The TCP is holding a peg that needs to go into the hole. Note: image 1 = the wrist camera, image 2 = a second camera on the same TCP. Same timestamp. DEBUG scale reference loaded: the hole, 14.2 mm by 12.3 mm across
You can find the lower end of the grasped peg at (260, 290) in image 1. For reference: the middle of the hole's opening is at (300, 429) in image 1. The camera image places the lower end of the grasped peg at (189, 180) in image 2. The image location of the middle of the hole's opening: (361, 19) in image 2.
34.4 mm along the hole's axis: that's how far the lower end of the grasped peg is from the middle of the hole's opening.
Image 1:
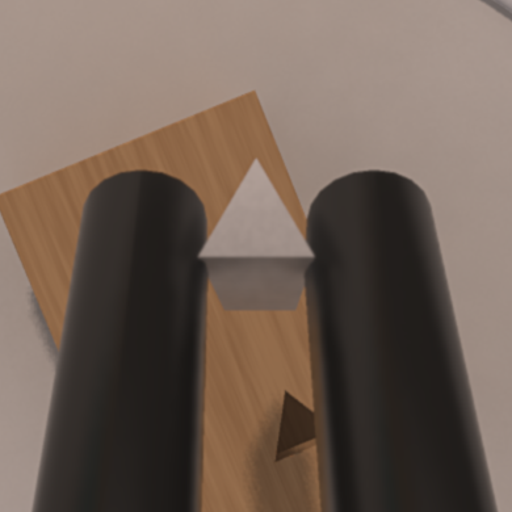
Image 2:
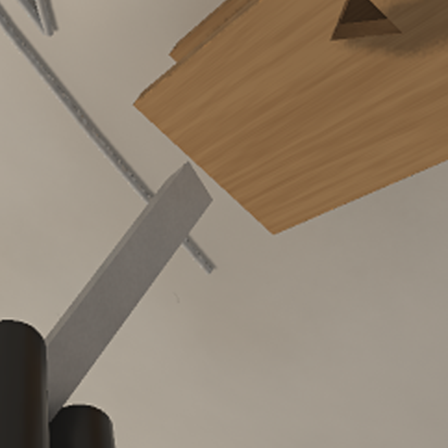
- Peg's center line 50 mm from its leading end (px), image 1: (257, 251)
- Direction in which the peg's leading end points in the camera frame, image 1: [0.03, 0.11, 0.99]
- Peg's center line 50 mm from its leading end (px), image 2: (52, 362)
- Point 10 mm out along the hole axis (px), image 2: (345, 48)
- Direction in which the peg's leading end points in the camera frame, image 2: [0.60, -0.73, 0.34]
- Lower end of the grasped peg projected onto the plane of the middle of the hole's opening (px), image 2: (249, 82)
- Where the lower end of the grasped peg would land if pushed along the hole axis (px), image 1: (253, 276)
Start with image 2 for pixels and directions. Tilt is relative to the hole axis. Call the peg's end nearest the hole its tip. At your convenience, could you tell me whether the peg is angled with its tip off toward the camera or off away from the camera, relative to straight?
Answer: Toward
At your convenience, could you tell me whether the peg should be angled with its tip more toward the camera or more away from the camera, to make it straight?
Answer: Away
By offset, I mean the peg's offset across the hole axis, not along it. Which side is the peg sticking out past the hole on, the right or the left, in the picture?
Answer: left
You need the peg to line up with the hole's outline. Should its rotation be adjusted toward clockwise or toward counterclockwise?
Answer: It should be adjusted toward counterclockwise.
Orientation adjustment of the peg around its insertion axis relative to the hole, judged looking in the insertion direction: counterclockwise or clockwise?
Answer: counterclockwise
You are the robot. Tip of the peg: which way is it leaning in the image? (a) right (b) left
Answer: a
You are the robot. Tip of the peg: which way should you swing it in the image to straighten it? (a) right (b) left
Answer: b
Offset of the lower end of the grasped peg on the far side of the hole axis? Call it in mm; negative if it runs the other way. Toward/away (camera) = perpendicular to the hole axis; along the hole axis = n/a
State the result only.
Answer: 28.0
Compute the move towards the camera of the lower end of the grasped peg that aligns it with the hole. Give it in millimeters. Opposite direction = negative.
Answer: 28.0
